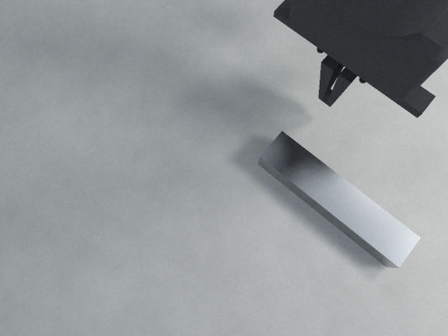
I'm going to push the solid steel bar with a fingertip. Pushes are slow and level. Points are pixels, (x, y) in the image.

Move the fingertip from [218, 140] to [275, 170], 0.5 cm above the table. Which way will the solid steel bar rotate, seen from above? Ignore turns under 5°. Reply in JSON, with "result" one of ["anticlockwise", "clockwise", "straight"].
{"result": "straight"}
